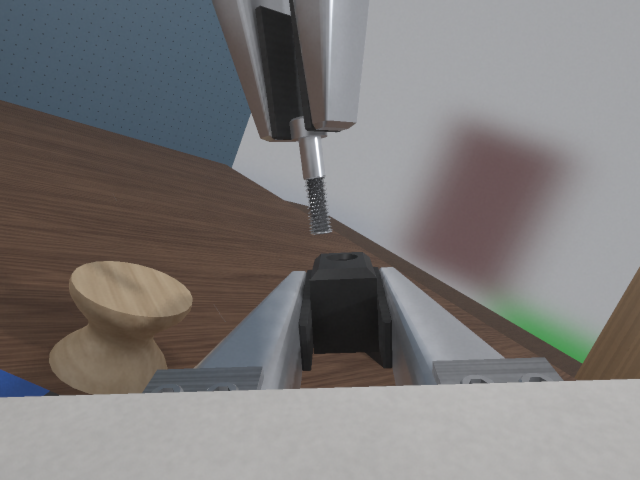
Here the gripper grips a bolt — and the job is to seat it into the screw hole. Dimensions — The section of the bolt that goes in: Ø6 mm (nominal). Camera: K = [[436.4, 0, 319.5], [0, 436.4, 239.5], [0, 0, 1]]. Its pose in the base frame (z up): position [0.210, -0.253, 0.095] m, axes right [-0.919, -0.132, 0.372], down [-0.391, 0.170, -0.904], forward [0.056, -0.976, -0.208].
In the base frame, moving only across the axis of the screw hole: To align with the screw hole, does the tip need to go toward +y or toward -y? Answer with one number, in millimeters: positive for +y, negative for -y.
-6.8

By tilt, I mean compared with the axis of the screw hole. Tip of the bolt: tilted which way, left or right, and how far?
4° to the right

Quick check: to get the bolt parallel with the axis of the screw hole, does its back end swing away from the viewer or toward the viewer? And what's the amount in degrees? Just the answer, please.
Toward, 4 deg

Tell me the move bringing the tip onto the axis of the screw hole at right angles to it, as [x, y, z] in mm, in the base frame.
[-4.0, -6.8, 1.9]

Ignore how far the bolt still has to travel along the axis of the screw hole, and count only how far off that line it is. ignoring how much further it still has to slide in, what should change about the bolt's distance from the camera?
make it farther

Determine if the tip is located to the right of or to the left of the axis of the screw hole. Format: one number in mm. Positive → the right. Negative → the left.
-5.2

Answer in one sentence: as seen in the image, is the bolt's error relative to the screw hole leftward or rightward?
Its error is leftward.

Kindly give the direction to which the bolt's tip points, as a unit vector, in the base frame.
[-0.49, 0.06, -0.87]

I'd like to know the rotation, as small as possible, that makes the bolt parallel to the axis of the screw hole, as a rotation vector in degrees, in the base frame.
[-3, -5, 1]

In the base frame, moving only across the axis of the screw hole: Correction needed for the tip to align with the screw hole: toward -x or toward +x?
-x

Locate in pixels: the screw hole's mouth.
x=341, y=257

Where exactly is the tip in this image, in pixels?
x=321, y=233

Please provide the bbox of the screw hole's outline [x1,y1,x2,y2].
[330, 254, 353, 259]

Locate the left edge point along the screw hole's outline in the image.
x=330, y=257

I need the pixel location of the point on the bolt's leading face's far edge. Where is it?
x=321, y=232

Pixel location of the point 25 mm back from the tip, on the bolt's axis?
x=309, y=136

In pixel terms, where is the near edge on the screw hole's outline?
x=342, y=259

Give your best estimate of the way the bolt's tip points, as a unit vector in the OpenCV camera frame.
[0.12, 0.99, 0.10]

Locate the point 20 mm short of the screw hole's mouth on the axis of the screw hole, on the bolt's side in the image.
x=338, y=184

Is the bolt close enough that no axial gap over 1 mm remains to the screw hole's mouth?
No

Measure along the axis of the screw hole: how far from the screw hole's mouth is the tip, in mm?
7.9 mm

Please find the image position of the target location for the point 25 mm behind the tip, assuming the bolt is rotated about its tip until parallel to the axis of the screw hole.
x=316, y=134

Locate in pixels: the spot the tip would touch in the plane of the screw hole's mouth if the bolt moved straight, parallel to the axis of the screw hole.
x=323, y=262

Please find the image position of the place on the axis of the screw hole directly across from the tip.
x=340, y=228

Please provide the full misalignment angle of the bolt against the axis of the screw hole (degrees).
6 deg
